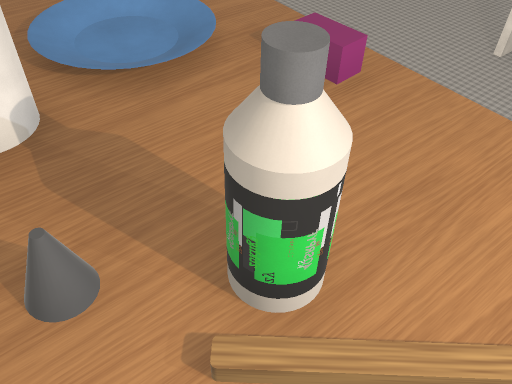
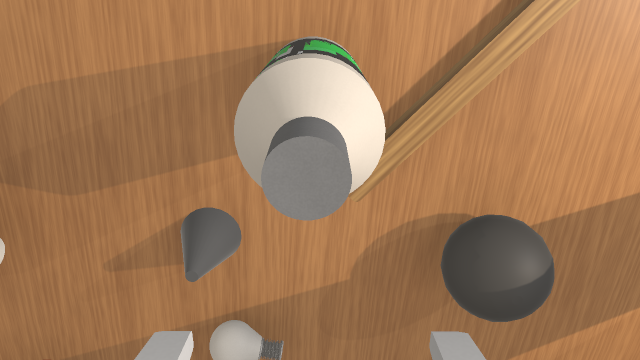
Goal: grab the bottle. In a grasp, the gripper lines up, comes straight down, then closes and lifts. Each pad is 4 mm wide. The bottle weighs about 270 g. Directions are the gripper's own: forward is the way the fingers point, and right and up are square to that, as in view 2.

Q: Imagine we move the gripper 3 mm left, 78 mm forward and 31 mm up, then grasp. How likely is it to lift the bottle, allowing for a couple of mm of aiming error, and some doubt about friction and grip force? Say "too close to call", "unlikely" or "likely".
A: unlikely
